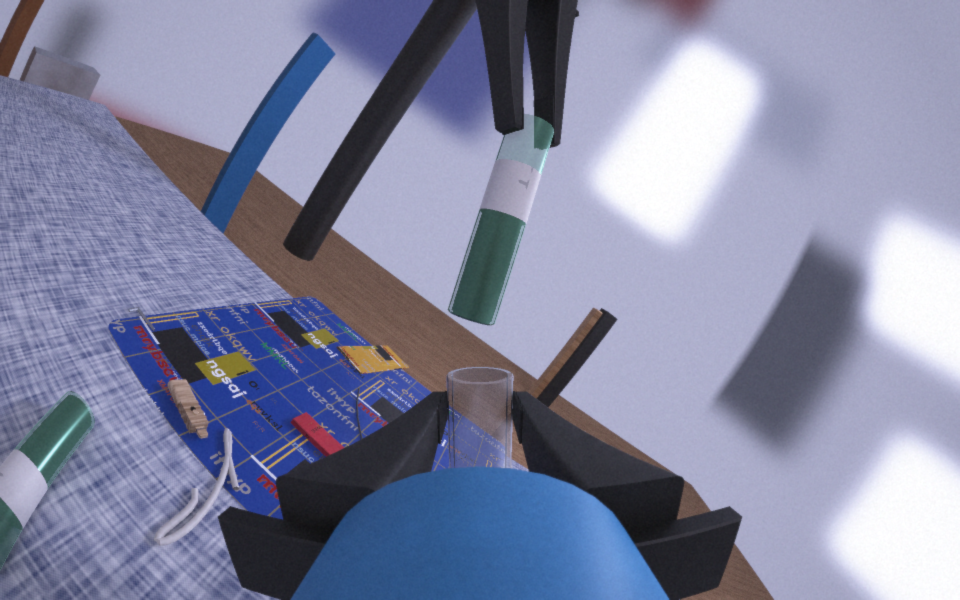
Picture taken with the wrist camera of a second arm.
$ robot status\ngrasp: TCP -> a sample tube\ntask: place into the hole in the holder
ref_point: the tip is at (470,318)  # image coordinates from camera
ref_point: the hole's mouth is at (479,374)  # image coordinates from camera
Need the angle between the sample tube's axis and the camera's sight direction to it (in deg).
84°

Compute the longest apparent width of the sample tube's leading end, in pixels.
44 px

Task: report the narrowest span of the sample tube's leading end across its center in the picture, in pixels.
5 px

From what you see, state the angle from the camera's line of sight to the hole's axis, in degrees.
75°

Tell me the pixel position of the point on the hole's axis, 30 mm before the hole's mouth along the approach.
(479,314)

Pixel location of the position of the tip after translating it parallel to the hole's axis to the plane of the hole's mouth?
(470,363)

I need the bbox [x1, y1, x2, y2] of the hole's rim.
[451, 367, 507, 382]

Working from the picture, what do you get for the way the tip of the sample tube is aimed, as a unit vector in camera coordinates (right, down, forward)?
[-0.30, 0.95, 0.05]

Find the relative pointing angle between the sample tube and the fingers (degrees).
16°

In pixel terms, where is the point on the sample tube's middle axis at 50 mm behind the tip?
(497,232)

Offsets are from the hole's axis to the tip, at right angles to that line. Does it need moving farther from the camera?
No.

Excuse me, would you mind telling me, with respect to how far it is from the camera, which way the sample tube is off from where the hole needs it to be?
Too far from the camera

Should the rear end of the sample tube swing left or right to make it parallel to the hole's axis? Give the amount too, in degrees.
left, 18°

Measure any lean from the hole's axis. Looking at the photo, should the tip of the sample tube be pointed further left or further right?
It should be pointed further right.

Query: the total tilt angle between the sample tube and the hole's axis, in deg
18°
